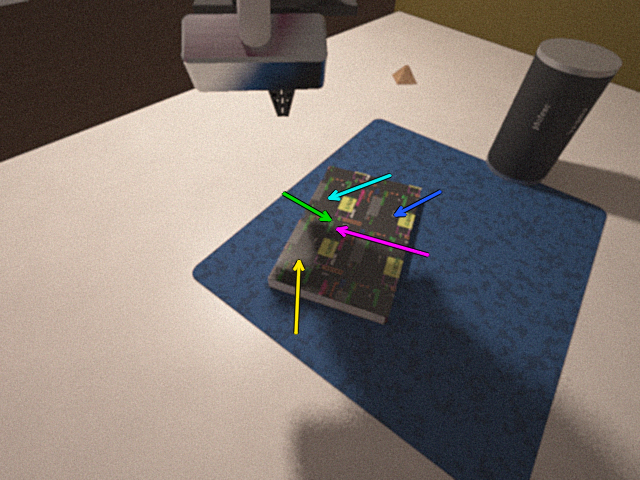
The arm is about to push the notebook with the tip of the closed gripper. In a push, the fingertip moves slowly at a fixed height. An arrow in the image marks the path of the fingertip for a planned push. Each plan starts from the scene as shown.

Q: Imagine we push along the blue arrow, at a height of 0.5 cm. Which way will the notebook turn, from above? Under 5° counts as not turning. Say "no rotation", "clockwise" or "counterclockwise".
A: counterclockwise

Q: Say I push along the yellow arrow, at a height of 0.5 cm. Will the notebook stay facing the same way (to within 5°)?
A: No
